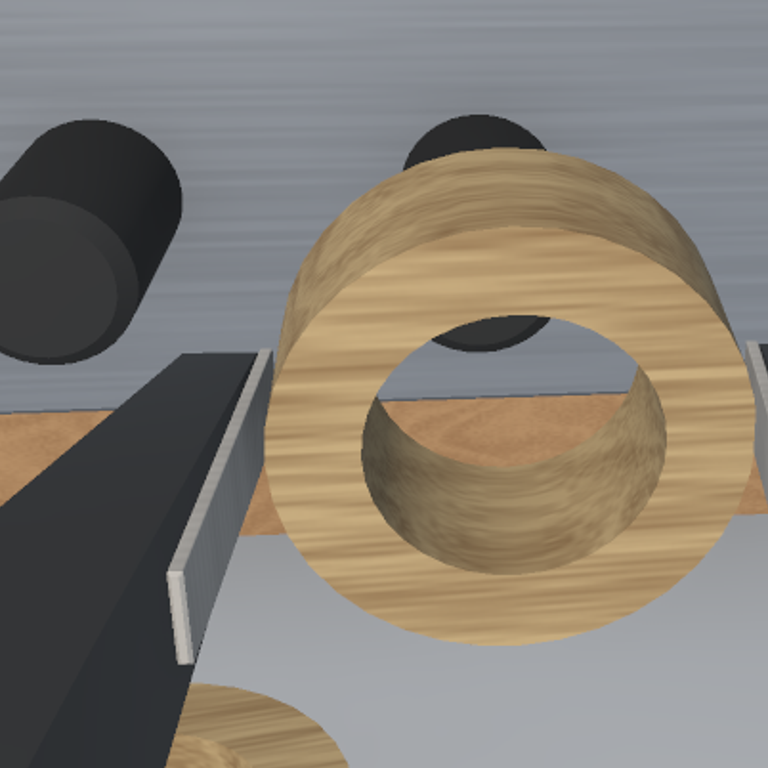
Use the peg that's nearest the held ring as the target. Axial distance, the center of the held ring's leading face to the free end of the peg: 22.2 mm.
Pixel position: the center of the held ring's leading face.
[505, 351]
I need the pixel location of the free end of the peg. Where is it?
[478, 278]
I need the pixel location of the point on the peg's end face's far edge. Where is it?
[478, 345]
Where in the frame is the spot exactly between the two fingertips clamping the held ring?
[513, 380]
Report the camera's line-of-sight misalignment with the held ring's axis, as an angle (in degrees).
29
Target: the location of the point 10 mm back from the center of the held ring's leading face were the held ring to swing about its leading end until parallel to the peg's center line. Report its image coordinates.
[506, 394]
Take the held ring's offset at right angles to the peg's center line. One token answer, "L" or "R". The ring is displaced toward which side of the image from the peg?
R
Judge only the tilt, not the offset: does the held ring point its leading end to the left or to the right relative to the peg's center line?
left
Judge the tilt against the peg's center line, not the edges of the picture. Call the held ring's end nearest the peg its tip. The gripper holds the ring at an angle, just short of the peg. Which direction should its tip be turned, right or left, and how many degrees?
Right, 2 degrees
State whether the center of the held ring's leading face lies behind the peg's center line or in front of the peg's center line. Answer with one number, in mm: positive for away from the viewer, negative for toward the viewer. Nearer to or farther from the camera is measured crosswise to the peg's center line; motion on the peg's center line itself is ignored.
-1.1
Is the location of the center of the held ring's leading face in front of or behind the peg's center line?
in front
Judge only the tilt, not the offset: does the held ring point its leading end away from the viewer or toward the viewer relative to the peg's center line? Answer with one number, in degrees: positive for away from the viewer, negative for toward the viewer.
-2
